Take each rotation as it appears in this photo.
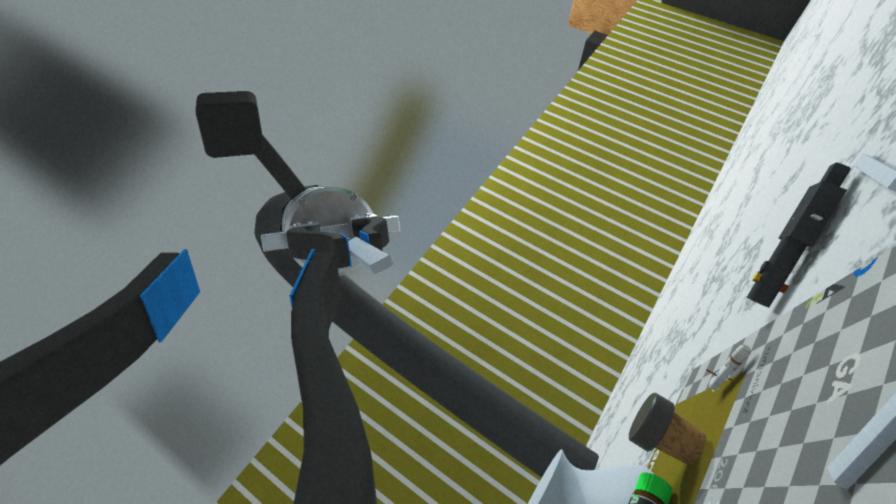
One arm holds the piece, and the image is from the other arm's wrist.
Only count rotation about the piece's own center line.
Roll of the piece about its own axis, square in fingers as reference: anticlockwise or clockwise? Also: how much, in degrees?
Anticlockwise, 19°
